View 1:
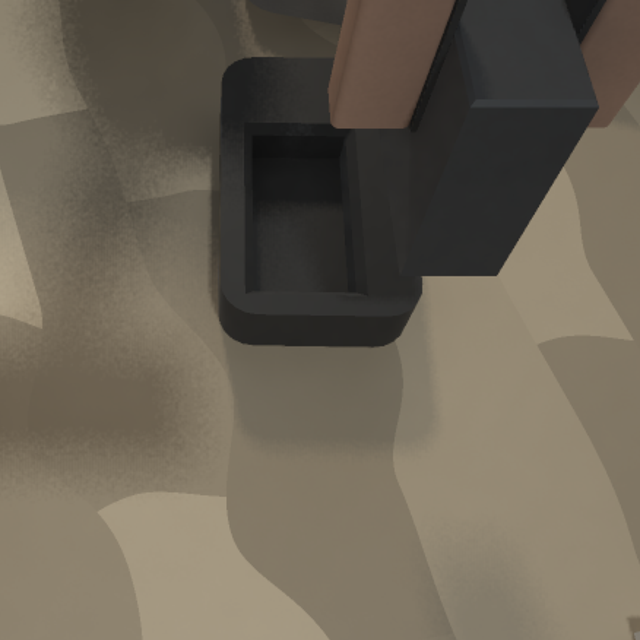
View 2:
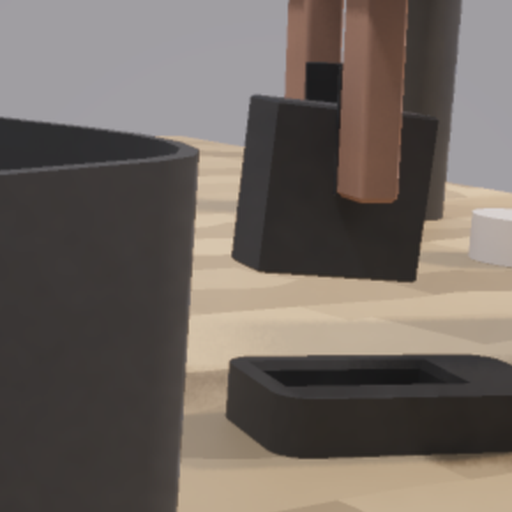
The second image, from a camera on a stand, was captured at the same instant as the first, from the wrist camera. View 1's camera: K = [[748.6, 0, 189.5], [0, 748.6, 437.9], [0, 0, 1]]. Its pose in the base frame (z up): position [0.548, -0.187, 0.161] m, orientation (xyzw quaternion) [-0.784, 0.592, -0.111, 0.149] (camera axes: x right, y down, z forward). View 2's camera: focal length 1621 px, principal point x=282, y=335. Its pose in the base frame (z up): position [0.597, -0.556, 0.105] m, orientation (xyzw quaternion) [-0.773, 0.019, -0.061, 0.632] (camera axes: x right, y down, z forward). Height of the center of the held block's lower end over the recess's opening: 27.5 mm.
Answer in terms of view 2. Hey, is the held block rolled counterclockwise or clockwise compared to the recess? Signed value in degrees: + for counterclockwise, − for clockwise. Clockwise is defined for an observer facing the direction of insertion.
1

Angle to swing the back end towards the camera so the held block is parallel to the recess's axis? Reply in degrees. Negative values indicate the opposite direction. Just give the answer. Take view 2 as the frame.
1

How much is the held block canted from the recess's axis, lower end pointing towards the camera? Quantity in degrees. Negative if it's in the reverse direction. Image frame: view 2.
1

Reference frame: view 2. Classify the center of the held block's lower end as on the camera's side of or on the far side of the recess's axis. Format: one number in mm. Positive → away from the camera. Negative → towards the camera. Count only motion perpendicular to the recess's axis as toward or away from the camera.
-25.4

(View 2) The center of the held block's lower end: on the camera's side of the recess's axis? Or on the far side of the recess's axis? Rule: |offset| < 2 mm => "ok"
Camera's side

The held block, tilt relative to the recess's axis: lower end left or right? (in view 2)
Left

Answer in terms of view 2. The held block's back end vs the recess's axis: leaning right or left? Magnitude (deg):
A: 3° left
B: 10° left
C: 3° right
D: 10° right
C
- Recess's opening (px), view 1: x=302, y=204
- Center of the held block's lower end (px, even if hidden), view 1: x=432, y=193
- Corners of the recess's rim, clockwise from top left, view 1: x=252, y=128, x=346, y=130, x=358, y=287, x=254, y=286
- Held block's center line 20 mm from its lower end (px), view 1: x=469, y=104
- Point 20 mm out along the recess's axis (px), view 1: x=316, y=139
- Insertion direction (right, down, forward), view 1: [0.00, 0.36, 0.93]
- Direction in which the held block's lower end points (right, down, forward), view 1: [0.00, 0.42, 0.91]
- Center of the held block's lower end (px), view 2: x=323, y=271
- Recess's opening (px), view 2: x=358, y=372
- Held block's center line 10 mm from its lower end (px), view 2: x=329, y=227
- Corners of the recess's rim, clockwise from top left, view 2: x=257, y=362, x=420, y=360, x=460, y=381, x=290, y=384
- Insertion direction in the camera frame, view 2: [-0.07, 0.98, 0.19]
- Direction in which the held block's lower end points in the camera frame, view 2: [-0.12, 0.98, 0.18]
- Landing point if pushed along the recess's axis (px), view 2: x=313, y=392
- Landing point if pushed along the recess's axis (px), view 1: x=394, y=278
